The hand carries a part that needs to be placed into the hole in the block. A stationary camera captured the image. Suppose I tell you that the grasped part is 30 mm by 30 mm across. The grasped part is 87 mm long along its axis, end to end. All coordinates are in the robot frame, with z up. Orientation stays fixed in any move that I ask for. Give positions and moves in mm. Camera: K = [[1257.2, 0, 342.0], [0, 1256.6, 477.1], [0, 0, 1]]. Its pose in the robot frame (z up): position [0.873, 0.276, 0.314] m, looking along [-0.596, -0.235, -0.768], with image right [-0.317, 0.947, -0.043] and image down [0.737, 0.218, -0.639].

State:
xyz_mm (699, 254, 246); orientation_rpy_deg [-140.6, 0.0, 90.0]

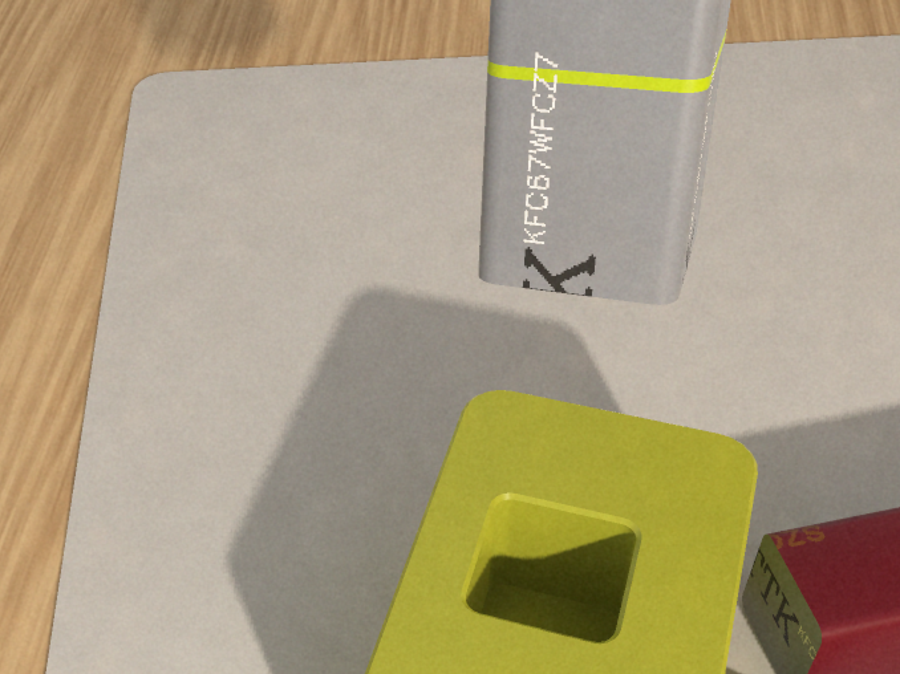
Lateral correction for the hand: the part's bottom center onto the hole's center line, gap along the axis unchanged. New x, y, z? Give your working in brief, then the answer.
Now at (699, 254, 246)
Move by (-1, 1, 0)
x: 699 - 1 = 698
y: 254 + 1 = 255
z: 246 + 0 = 246
So: (698, 255, 246)
